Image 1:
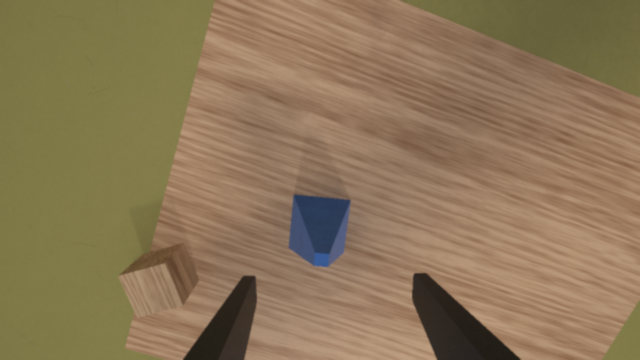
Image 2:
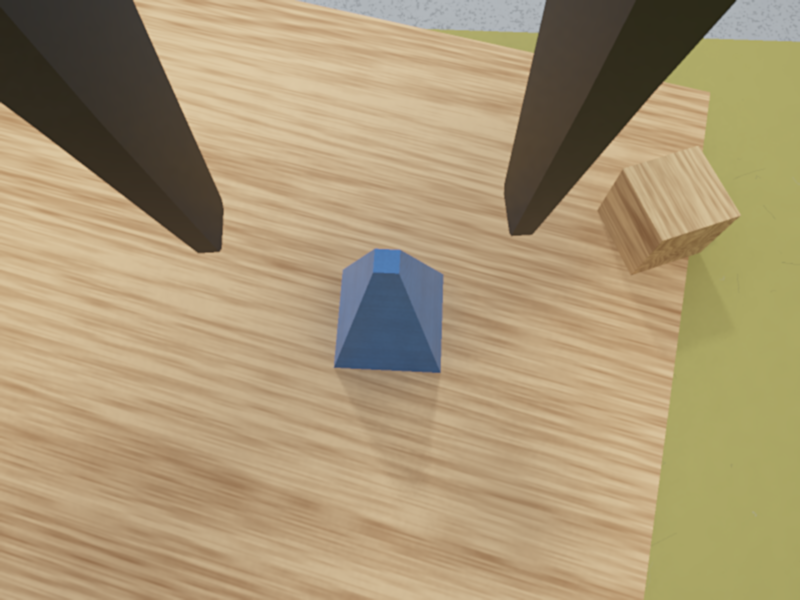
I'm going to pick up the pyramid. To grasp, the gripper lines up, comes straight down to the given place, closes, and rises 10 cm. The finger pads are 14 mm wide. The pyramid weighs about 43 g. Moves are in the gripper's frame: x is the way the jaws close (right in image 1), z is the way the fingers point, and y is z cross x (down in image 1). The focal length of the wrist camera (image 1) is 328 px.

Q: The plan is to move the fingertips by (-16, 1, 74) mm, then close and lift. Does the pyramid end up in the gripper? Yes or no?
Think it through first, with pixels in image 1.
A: Open fingertips: (250, 230) and (356, 228)
Their height above the table: 31 mm
Way in: clear.
The fingers overlap it by 29 mm from their tips.
Width at the pads: 25 mm
Once gripped, the pads press on it about 15° from head-on.
Weight: about 43 g
Center of mass: (319, 233), 7 mm horizontally from the middle of where it's gripped
The pads can hold that.
Answer: Yes
